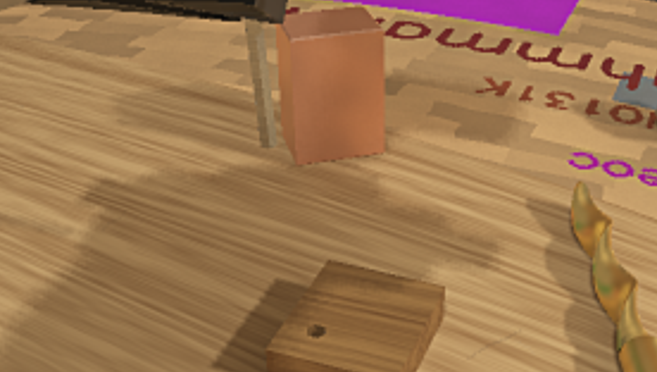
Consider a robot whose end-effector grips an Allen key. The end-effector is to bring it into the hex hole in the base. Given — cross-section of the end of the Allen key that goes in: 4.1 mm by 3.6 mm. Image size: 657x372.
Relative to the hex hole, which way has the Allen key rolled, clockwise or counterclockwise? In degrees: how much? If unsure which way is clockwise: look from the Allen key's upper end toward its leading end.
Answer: Unclear from this view: somewhere between 32° clockwise and 13° counterclockwise. A closer look or another angle would help.
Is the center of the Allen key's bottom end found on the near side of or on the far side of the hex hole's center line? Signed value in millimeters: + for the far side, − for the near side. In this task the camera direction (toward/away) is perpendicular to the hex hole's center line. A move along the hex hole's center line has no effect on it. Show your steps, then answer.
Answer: Leading end at (269, 145), hex hole at (316, 331)
Gap along the axis ≈ 29.4 mm
Pushed straight in, it lands at (276, 253)
Its miss has a component of 79.8 px to the far side
Scale that way ≈ 2.68 px/mm
Offset = 79.8 / 2.68 = 29.8 mm
Answer: 29.8
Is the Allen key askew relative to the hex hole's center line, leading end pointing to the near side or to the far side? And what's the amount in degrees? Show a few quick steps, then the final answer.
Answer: Leading end at (269, 145)
20 mm back along its center line: (258, 63)
If it were straight, that would be at (263, 62)
The difference has a component of 0.5 px to the near side
At about 1.89 px/mm, that's 0.5 / 1.89 = 0.3 mm
Its upper end leans asin(0.3 / 20) = 1° that way, so its leading end points to the far side
Answer: far side, 1°
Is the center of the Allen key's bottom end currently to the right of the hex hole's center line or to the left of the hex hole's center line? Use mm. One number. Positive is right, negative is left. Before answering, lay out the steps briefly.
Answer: Leading end at (269, 145), hex hole at (316, 331)
Gap along the axis ≈ 29.4 mm
Pushed straight in, it lands at (276, 253)
Its miss has a component of 34.6 px left
Scale that way ≈ 4.44 px/mm
Offset = 34.6 / 4.44 = 7.8 mm
Answer: -7.8
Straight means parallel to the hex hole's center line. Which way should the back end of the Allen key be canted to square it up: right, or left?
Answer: It should be canted right.
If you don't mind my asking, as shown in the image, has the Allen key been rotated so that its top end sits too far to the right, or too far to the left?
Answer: Its top end sits 3° too far to the left.
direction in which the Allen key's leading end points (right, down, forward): [0.08, 0.68, 0.73]
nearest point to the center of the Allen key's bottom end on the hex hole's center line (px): (311, 215)
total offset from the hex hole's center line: 30.8 mm
